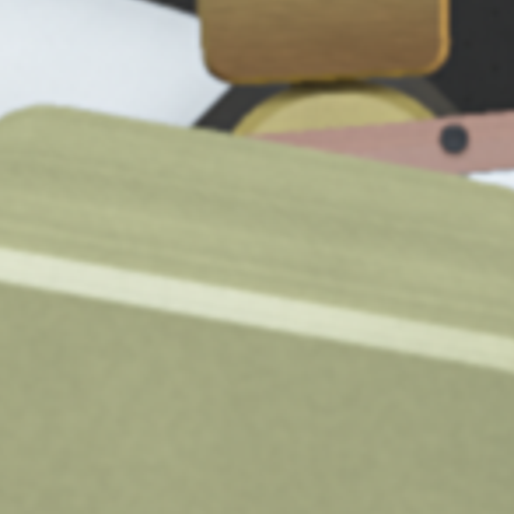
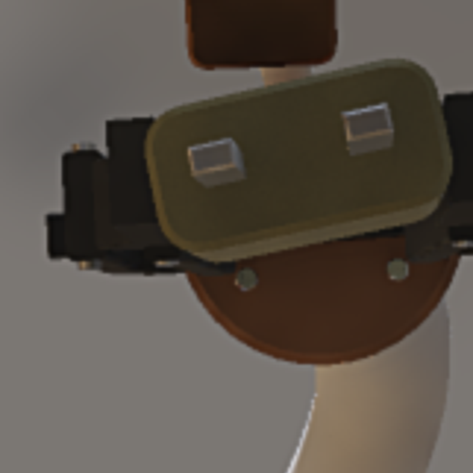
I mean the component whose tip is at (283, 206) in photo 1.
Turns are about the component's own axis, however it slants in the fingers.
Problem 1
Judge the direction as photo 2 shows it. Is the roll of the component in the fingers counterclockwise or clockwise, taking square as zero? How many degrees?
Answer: Counterclockwise, 8°

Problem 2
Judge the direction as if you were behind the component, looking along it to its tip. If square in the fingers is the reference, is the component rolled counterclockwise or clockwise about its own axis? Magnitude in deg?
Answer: Clockwise, 8°

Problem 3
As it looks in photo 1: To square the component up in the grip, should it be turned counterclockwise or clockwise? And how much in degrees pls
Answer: Counterclockwise, 8°

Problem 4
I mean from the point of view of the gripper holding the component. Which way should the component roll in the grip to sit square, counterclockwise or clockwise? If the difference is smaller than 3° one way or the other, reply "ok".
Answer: Counterclockwise
